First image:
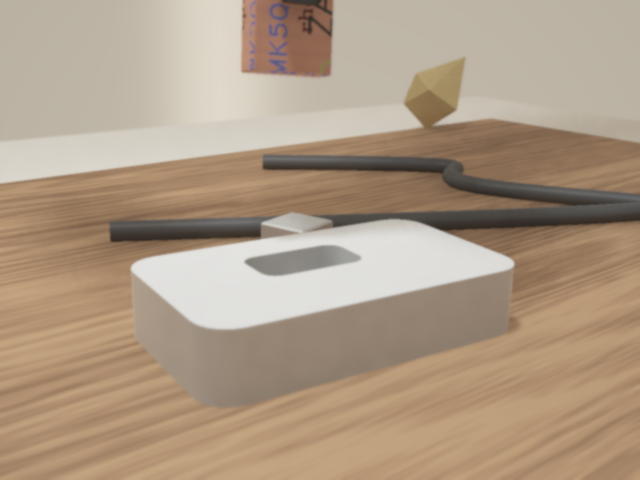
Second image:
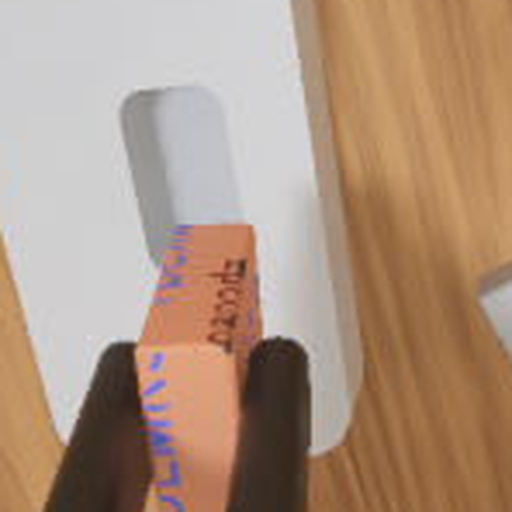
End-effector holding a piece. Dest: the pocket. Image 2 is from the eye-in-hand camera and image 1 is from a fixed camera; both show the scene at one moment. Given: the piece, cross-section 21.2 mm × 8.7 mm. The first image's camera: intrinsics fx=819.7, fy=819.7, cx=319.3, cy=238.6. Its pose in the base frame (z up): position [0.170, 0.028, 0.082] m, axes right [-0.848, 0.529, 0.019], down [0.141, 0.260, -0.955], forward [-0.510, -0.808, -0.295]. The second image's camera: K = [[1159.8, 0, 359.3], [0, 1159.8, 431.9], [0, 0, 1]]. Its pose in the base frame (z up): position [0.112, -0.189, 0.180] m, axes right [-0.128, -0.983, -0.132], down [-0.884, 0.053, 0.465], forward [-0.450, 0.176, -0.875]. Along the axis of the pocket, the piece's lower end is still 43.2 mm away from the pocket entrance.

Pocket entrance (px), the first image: [303, 259]
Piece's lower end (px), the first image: [286, 74]
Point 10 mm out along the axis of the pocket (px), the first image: [304, 220]
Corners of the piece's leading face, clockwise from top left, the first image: [242, 72], [253, 71], [329, 76], [315, 77]
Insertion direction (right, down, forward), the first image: [-0.02, 0.96, 0.30]
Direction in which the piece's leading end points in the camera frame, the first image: [-0.03, 0.99, 0.14]
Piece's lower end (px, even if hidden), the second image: [223, 310]
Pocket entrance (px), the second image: [184, 184]
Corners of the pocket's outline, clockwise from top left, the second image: [112, 93], [218, 81], [252, 271], [153, 279]
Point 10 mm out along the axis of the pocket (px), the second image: [165, 204]
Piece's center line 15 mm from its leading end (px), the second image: [209, 376]
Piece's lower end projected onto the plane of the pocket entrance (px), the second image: [292, 199]
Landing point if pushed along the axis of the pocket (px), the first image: [285, 240]
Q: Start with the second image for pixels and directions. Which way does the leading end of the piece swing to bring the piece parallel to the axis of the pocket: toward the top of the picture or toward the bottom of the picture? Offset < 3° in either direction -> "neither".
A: Down
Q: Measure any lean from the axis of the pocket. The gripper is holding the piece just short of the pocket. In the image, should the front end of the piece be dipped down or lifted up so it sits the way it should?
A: down
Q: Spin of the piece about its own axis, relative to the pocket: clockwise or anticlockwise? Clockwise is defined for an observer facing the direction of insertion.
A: Clockwise
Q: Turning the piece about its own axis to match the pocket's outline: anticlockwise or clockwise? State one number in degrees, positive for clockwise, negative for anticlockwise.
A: -6.1
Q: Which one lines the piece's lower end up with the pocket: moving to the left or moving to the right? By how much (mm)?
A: Left, 16.0 mm
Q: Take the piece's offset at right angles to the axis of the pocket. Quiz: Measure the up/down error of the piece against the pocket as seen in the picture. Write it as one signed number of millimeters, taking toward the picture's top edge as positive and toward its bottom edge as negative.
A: -1.6 mm
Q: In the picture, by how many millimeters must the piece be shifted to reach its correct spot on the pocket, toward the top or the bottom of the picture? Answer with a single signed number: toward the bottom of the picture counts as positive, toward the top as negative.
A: -1.6 mm
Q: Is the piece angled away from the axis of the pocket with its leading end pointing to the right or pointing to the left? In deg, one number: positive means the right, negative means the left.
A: -8.0
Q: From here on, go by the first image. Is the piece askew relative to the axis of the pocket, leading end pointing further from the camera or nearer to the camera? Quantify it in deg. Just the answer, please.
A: Nearer, 9.2°
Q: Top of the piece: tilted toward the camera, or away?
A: Away
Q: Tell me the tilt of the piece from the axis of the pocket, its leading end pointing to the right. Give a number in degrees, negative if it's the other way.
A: -1.2
